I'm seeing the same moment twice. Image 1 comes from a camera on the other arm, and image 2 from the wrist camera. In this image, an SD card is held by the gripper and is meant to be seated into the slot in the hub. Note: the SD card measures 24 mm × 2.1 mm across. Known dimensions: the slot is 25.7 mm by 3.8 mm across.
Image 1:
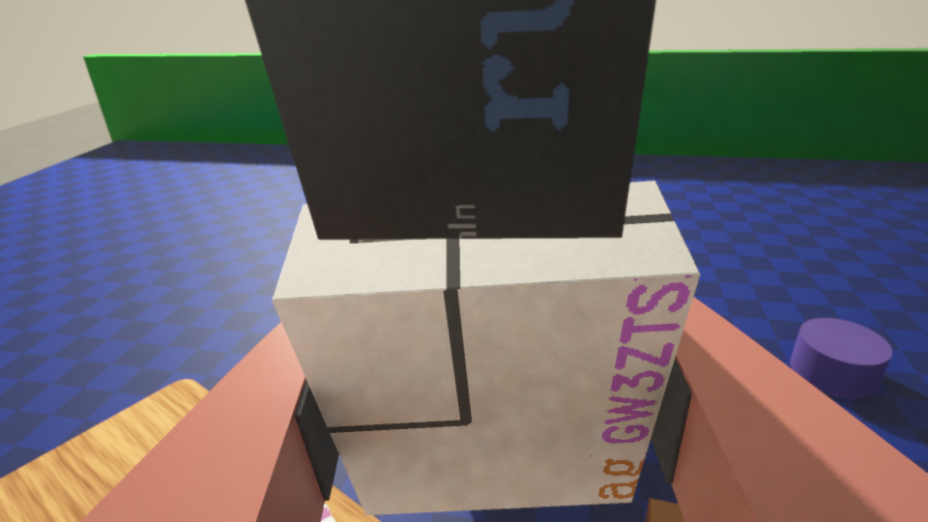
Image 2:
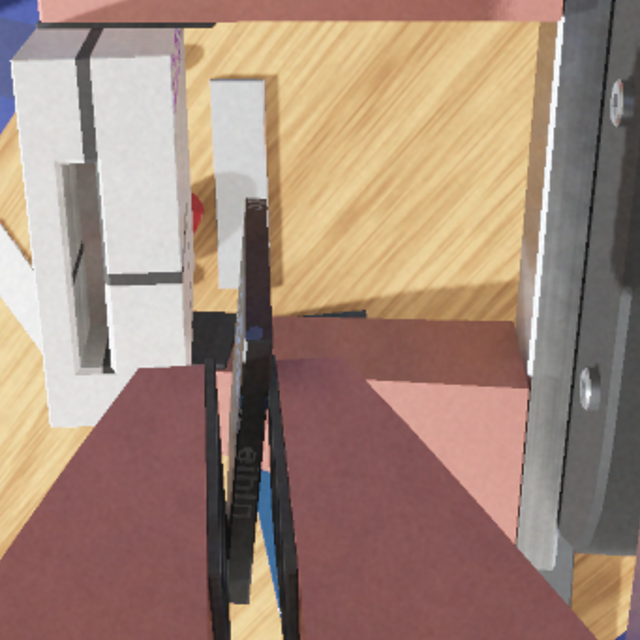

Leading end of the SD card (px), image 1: x=466, y=232
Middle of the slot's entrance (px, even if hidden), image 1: x=462, y=223
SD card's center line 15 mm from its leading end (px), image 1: x=450, y=43
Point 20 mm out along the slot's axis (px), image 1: x=448, y=60
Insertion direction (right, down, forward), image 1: [0.07, 0.74, 0.67]
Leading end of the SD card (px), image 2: x=247, y=306
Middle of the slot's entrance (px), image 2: x=86, y=271
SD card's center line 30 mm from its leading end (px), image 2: x=246, y=466
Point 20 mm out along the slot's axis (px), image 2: x=66, y=349
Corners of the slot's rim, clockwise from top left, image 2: x=60, y=165, x=94, y=164, x=111, y=369, x=79, y=370
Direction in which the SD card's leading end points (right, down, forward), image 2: [0.02, -0.39, 0.92]
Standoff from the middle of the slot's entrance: 13.4 mm
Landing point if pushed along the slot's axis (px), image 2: x=243, y=258
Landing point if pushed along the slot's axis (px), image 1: x=475, y=339

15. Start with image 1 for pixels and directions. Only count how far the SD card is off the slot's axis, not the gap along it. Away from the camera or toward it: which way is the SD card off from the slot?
toward

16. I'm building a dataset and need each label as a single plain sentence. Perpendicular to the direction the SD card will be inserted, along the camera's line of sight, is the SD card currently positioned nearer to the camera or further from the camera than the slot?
It is positioned nearer to the camera.

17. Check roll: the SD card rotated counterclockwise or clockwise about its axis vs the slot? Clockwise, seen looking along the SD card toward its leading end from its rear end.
Clockwise

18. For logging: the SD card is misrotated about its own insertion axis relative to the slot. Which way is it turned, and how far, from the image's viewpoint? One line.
clockwise 5 degrees

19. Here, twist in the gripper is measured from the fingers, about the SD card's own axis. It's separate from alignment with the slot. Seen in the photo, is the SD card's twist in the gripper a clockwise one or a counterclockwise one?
It's a clockwise twist.

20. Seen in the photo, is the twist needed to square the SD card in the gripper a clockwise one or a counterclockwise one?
It's a counterclockwise twist.

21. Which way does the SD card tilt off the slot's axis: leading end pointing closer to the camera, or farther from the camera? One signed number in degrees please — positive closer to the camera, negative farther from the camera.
2

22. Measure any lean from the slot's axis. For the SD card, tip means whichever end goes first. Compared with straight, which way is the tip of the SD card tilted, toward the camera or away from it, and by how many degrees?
Toward the camera, 2°

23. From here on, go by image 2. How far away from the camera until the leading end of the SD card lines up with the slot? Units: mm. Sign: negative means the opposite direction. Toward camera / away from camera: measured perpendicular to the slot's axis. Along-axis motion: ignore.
3.4
